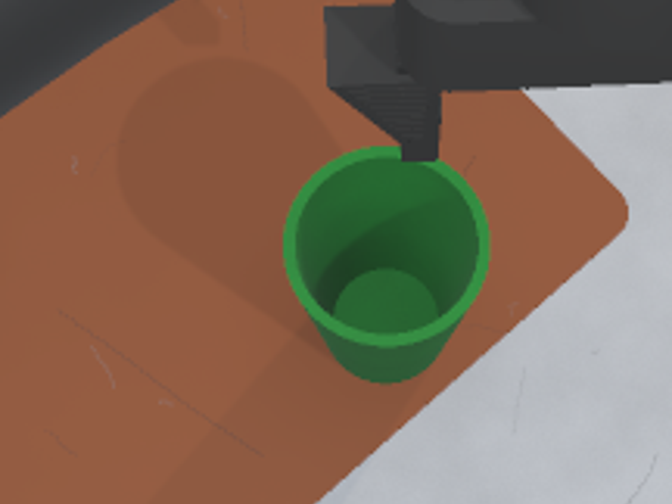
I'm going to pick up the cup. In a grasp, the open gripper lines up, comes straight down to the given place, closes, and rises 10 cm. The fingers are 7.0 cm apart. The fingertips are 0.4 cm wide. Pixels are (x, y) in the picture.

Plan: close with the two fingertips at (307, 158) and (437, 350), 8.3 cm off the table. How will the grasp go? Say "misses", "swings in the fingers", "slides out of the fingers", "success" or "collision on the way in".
success
